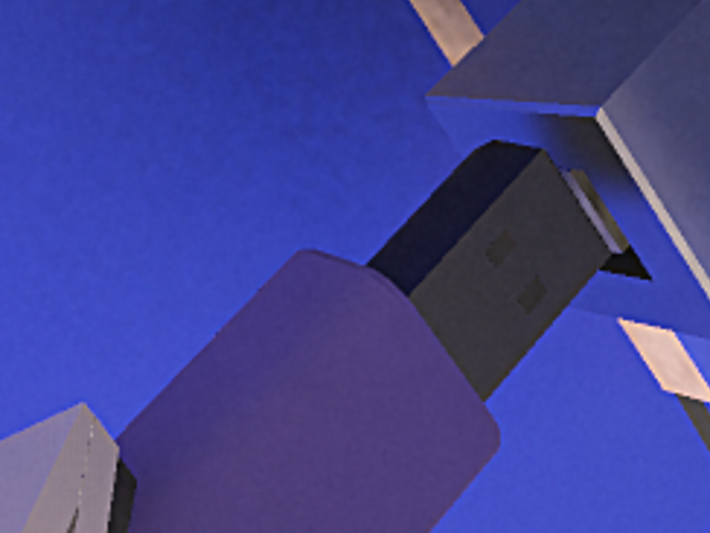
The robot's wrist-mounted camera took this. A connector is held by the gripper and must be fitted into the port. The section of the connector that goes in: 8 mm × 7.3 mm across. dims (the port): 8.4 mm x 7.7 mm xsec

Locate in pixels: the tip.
(538, 190)
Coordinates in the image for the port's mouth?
(576, 219)
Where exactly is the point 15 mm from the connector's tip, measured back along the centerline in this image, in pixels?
(366, 381)
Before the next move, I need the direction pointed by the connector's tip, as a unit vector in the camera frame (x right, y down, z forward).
[0.67, -0.62, 0.41]
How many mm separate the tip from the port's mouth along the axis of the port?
2 mm
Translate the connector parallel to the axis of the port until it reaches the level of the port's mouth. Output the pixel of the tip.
(560, 166)
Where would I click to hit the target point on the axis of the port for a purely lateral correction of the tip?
(555, 243)
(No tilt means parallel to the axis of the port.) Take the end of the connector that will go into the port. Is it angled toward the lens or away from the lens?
Toward the lens
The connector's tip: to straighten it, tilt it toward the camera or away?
Away, by 2.4°.
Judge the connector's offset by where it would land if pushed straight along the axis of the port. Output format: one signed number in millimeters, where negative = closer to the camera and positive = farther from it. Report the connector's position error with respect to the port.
-4
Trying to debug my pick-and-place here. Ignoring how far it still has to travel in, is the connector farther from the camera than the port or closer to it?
Closer
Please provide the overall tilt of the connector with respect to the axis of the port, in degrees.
2.5
